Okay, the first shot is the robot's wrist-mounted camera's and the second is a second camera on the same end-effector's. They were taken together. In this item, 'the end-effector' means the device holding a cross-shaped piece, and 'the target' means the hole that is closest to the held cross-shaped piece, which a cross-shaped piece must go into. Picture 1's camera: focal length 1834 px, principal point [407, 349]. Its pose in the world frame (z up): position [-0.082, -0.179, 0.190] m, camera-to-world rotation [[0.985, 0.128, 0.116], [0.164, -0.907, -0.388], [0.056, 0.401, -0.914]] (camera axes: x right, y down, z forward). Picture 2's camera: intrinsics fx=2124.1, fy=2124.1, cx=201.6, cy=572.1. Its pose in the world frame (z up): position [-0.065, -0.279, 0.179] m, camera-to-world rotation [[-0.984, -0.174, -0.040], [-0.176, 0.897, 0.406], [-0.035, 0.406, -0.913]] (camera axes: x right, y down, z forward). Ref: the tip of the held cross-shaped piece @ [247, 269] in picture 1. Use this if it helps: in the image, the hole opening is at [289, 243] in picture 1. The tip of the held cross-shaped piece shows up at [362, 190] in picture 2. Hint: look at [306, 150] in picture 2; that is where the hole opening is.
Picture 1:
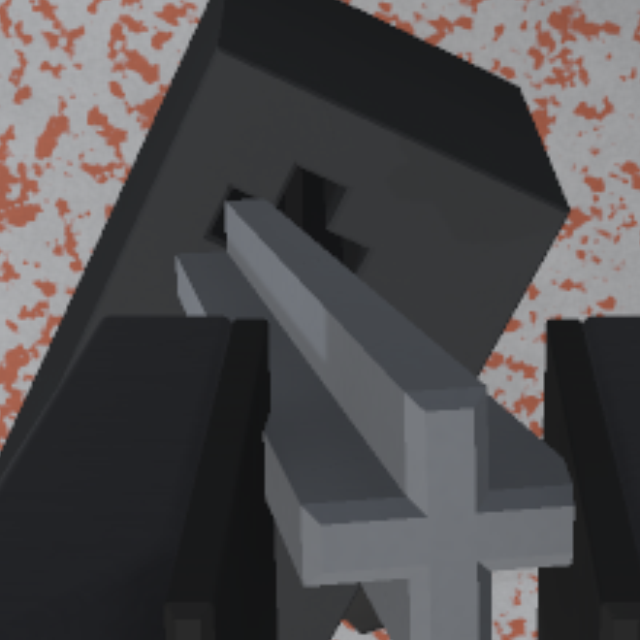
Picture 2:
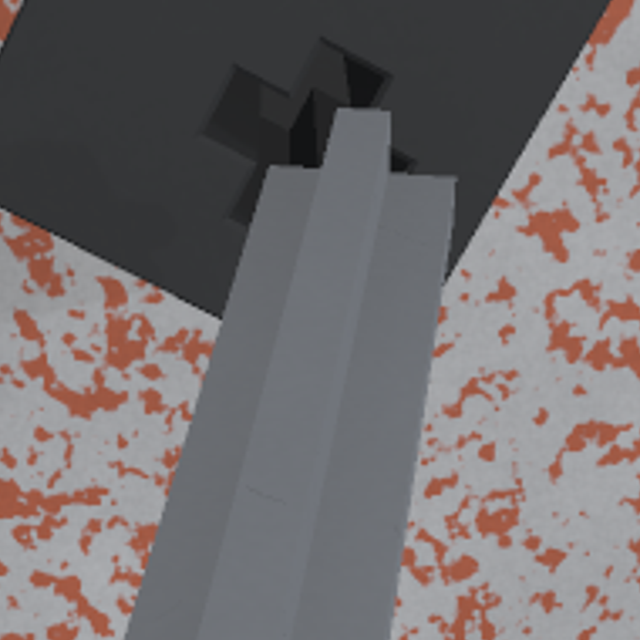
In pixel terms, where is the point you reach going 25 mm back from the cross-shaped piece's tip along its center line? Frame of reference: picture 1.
[276, 307]
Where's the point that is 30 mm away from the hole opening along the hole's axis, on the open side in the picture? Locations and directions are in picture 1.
[288, 364]
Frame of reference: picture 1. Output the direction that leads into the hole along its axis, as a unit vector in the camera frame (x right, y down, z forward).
[-0.06, -0.40, 0.91]
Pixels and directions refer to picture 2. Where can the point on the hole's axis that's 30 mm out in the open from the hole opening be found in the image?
[310, 255]
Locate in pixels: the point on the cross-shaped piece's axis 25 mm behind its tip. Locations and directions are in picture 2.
[321, 370]
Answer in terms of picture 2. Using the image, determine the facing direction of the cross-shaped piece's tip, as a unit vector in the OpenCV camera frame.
[0.16, -0.60, 0.78]
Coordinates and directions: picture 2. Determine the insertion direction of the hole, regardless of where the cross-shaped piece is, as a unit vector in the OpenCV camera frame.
[0.03, -0.41, 0.91]
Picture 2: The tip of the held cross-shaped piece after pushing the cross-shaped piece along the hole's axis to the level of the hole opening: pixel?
[358, 161]
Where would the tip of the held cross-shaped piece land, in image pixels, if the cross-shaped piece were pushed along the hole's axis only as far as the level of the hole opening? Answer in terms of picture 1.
[249, 236]
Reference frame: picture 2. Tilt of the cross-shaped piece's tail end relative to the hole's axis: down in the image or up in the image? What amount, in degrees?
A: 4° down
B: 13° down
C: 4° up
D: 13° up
B
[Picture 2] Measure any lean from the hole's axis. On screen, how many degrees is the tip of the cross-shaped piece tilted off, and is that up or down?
13°, up
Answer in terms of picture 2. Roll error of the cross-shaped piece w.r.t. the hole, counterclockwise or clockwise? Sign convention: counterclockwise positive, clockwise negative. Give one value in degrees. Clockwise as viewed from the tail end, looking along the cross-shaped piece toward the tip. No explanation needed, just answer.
27
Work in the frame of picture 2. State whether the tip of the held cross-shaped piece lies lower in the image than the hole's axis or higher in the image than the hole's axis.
lower
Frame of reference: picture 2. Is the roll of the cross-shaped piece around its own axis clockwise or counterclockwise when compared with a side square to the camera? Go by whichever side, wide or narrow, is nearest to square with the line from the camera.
counterclockwise
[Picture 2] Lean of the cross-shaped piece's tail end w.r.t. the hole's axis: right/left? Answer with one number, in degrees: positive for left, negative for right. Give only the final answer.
7
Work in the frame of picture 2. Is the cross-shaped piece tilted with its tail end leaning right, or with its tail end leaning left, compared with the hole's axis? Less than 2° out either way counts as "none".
left
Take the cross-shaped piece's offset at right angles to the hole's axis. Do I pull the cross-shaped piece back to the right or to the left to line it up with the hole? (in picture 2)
left
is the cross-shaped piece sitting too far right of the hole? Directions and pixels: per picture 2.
yes
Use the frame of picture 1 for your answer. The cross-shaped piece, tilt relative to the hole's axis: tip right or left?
left
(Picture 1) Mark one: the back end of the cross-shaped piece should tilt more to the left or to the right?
left
